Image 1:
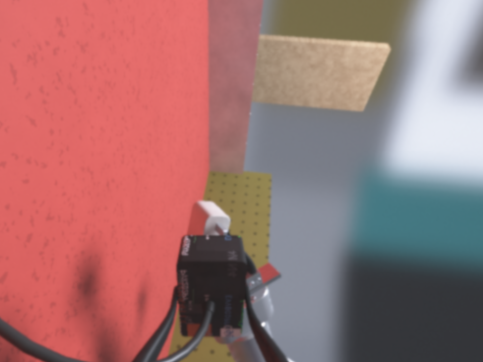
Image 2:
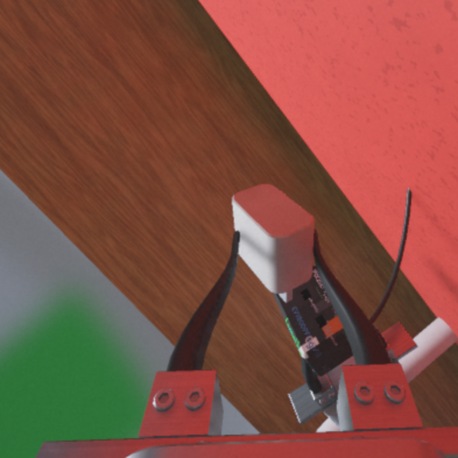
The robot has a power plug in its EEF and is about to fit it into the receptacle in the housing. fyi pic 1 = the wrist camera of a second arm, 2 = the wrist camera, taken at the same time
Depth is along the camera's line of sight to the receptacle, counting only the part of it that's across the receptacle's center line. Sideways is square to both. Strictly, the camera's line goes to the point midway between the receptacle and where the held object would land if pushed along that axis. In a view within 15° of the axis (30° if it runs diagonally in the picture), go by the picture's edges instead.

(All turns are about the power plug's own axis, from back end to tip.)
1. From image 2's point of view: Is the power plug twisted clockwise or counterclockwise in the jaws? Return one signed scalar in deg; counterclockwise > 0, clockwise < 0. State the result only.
32.0
